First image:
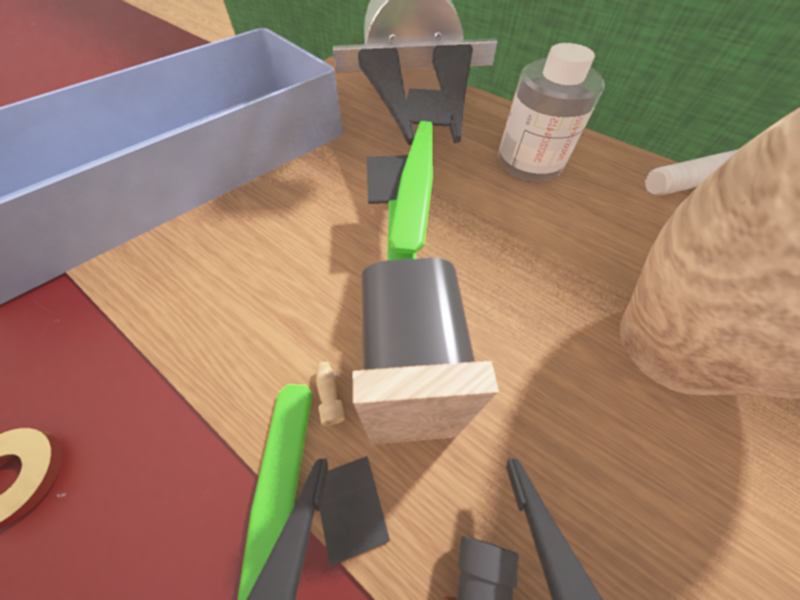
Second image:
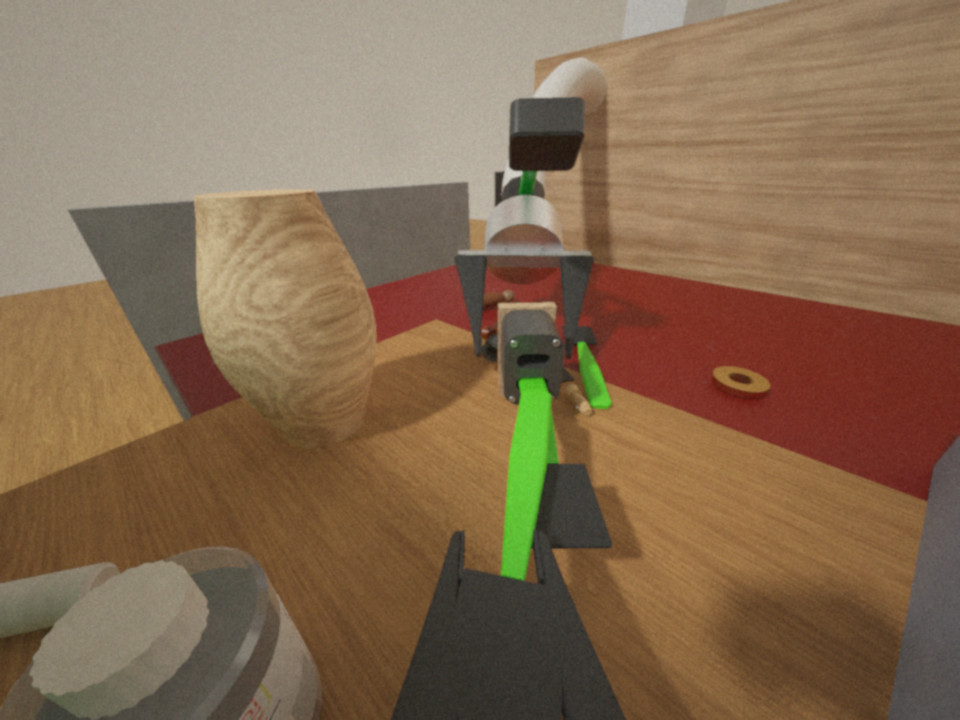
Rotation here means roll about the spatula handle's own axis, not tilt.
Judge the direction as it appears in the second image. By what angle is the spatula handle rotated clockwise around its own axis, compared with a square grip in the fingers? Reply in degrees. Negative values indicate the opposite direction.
0.0
